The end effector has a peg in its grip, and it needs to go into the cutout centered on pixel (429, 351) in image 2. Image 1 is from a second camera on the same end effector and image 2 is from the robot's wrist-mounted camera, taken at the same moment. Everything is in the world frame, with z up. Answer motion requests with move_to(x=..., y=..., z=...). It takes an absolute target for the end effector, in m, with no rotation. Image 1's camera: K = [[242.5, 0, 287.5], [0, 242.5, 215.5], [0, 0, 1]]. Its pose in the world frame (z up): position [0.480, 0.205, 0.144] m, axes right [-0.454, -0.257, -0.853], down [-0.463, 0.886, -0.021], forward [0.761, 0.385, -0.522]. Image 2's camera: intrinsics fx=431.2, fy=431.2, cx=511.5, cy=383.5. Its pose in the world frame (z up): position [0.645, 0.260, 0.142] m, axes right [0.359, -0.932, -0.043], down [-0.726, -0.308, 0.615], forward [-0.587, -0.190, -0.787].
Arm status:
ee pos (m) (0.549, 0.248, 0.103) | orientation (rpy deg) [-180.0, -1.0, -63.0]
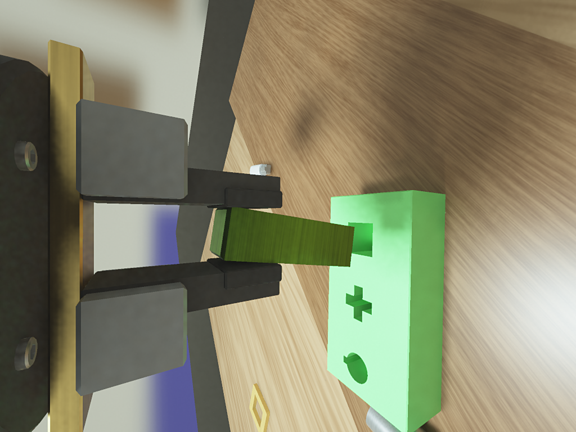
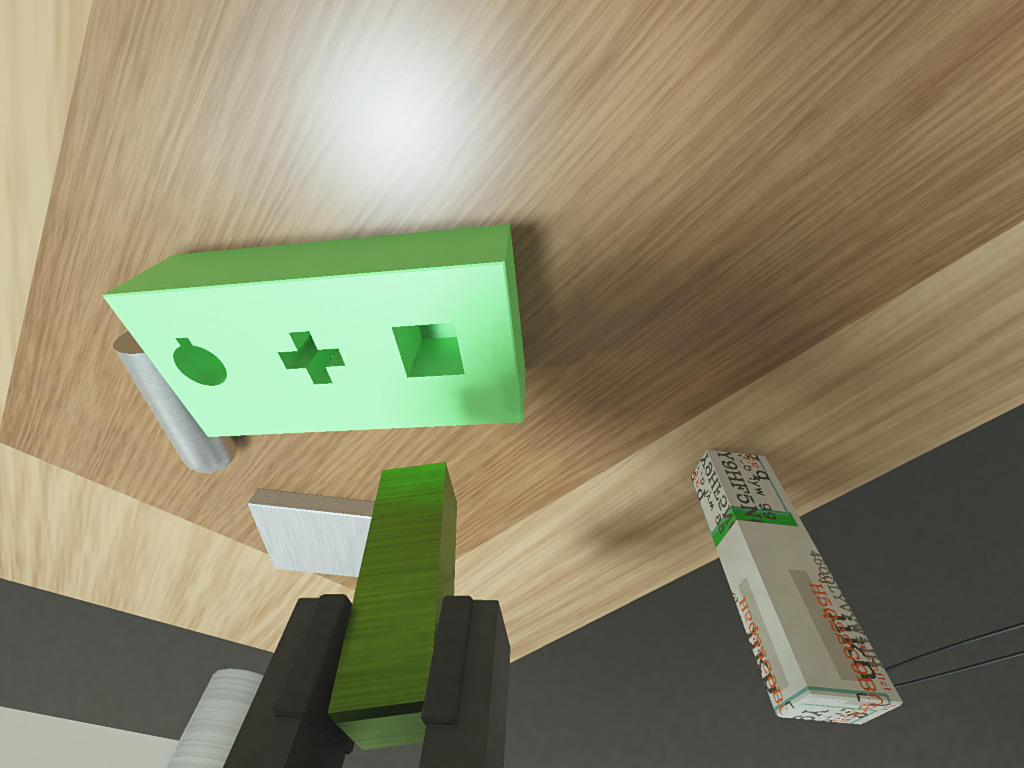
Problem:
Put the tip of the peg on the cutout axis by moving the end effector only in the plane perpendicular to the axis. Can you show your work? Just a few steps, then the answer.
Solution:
Now at (0.549, 0.248, 0.103)
Move by (0.018, 0.009, 0.000)
x: 0.549 + 0.018 = 0.567
y: 0.248 + 0.009 = 0.257
z: 0.103 + 0.000 = 0.103
Answer: move_to(x=0.567, y=0.257, z=0.103)
